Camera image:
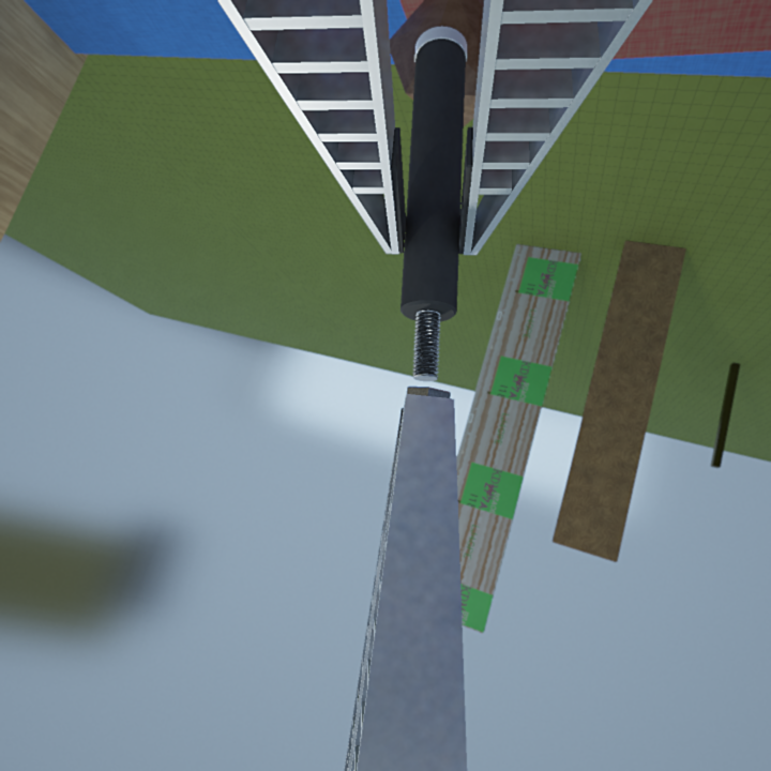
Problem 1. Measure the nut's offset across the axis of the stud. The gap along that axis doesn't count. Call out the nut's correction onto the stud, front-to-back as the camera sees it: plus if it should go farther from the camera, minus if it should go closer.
+3.6 mm

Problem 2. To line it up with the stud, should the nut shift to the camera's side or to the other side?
the other side

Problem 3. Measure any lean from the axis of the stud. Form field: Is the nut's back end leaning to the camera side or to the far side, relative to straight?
The back end leans 4° to the far side.

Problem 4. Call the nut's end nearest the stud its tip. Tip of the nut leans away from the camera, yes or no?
No

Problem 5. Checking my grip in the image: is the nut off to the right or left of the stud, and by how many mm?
Right, 1.1 mm

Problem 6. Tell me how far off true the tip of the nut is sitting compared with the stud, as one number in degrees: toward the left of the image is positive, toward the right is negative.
-5°

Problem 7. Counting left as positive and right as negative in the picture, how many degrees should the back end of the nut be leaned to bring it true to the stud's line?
-5°
